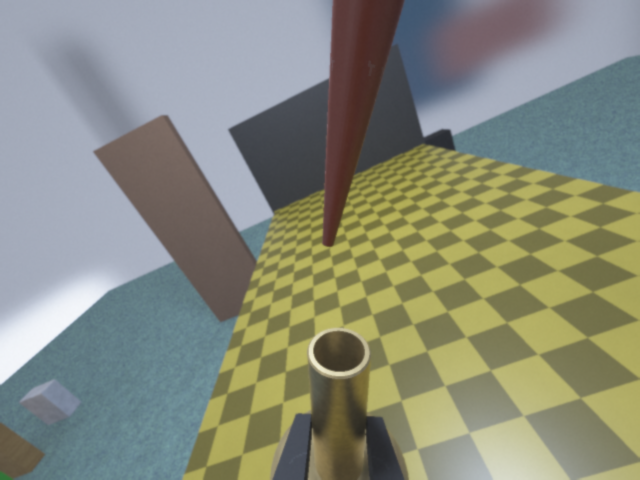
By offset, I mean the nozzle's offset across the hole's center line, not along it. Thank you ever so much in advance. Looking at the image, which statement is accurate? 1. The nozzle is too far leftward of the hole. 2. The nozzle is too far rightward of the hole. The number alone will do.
1
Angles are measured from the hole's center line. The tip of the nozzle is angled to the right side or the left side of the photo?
It is angled to the left side.
